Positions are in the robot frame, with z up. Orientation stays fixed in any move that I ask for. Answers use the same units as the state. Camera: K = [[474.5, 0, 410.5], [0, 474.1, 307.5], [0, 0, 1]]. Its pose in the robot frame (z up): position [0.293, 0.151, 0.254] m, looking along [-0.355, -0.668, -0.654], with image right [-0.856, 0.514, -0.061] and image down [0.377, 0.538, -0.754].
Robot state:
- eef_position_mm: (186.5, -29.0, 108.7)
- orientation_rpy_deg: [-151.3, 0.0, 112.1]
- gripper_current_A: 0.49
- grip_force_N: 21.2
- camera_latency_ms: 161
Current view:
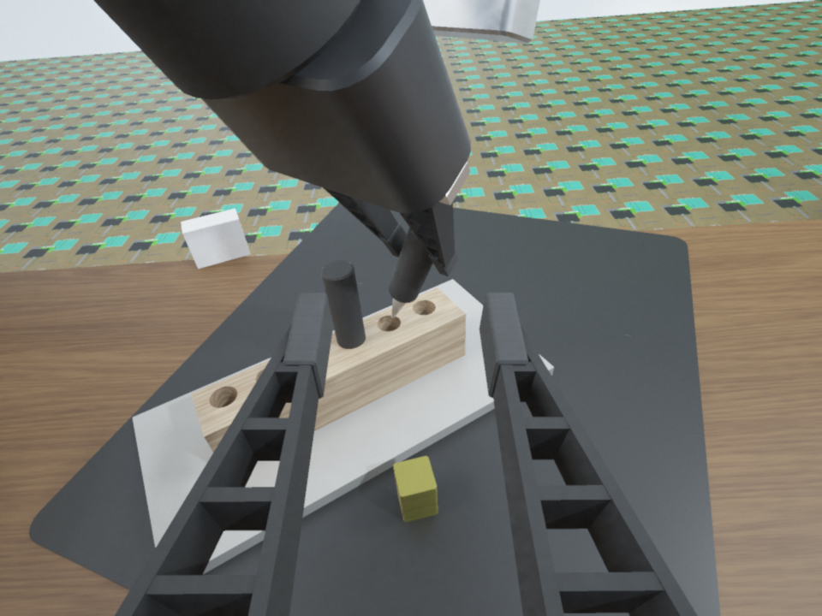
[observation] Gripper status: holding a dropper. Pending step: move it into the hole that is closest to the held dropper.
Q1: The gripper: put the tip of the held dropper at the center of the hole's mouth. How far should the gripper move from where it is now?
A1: (2.5, -2.0, -6.0)
